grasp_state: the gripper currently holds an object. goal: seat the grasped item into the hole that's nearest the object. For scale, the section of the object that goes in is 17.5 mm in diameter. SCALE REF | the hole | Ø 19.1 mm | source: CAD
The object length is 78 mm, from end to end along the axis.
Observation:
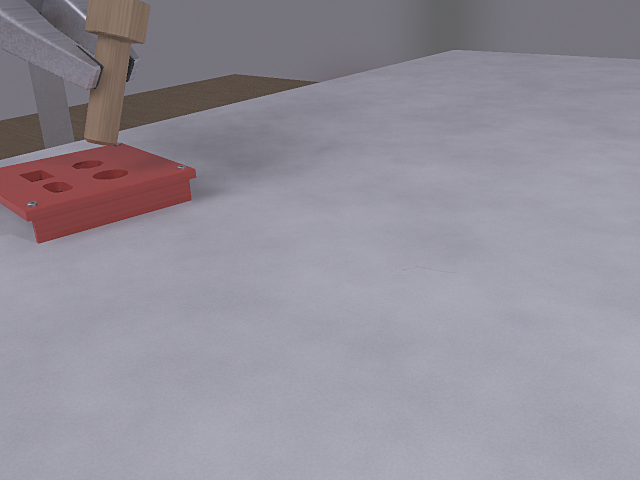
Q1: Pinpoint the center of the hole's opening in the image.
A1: (110, 174)

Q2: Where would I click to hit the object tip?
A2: (100, 143)

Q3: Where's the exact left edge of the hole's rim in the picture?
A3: (92, 176)

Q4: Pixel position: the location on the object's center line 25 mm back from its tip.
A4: (106, 98)

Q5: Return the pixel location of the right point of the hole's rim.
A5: (128, 172)

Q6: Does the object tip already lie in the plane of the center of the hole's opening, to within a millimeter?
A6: No

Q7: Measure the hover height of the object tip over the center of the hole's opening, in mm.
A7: 17

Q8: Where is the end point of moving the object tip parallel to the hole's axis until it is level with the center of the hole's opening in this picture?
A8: (105, 173)

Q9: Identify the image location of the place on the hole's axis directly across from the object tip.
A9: (105, 144)

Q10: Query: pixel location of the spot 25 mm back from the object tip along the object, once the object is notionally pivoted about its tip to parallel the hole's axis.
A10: (92, 97)

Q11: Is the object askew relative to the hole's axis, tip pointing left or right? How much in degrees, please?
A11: 16.6° left

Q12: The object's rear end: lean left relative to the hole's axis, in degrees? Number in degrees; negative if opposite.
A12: -16.6

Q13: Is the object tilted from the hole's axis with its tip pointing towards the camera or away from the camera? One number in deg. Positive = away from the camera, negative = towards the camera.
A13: -8.8

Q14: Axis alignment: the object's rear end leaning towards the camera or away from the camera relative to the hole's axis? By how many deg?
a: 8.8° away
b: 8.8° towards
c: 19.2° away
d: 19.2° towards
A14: a

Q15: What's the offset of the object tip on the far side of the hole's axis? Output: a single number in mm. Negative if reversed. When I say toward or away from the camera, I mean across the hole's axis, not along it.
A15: 3
